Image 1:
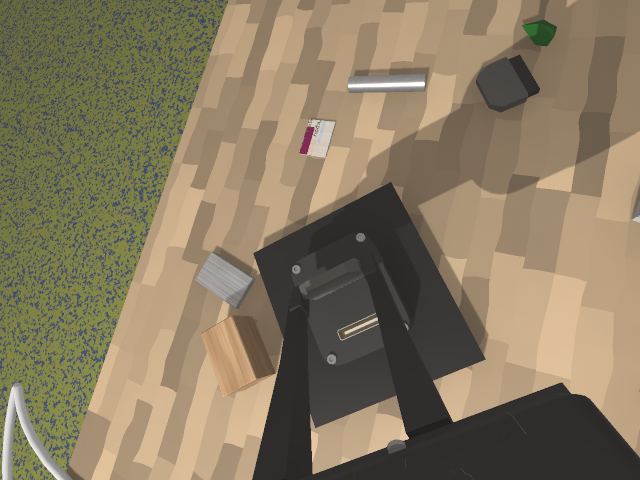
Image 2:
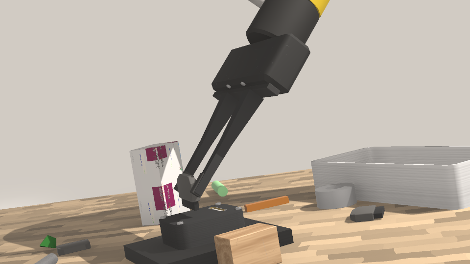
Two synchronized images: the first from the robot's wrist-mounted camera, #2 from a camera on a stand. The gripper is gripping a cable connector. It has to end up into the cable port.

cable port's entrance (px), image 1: x=363, y=324
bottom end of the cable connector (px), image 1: x=343, y=282
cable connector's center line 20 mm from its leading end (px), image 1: x=333, y=279
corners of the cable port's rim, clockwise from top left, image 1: x=337, y=331, x=385, y=309, x=389, y=318, x=341, y=340
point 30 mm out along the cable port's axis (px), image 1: x=352, y=324
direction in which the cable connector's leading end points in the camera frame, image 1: [0.35, 0.19, 0.92]
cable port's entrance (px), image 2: x=217, y=209
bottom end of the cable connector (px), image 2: x=190, y=207
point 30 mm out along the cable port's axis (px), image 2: x=212, y=179
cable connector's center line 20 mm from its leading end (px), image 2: x=188, y=188
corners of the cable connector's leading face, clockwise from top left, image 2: x=182, y=205, x=187, y=204, x=199, y=209, x=194, y=210
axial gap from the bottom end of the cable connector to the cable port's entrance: 7.6 mm
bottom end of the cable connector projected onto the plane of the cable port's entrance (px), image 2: x=192, y=215
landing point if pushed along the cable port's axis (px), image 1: x=346, y=284
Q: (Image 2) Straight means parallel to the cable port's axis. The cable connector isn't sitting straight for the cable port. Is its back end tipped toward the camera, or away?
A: Toward
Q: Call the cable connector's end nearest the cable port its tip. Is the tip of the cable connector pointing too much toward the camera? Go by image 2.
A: No
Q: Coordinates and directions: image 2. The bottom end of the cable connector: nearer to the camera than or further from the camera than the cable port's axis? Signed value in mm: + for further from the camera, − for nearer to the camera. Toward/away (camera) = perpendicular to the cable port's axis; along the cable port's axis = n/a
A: -9.9
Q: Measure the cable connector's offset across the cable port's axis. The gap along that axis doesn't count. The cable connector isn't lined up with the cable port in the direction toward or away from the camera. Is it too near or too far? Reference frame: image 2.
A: Too near
